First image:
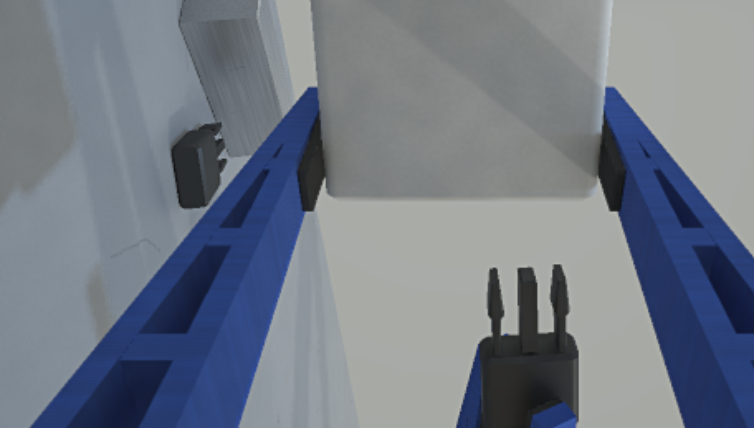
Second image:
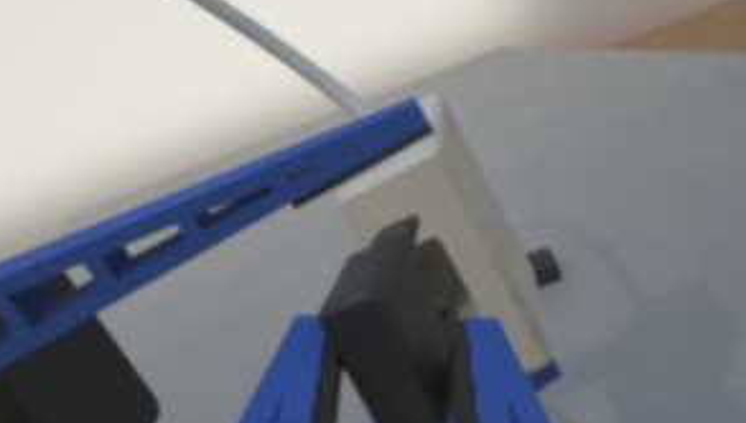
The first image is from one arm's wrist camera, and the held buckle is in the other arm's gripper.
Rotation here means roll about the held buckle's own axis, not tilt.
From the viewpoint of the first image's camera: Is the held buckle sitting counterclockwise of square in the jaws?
No
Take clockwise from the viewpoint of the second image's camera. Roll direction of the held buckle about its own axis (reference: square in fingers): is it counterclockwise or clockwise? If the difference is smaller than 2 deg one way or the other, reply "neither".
Counterclockwise
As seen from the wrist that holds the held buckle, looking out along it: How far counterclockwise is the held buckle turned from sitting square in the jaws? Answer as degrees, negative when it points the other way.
27
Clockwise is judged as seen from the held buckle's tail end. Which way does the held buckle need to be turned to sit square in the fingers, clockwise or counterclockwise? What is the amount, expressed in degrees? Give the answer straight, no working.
Clockwise, 27 deg
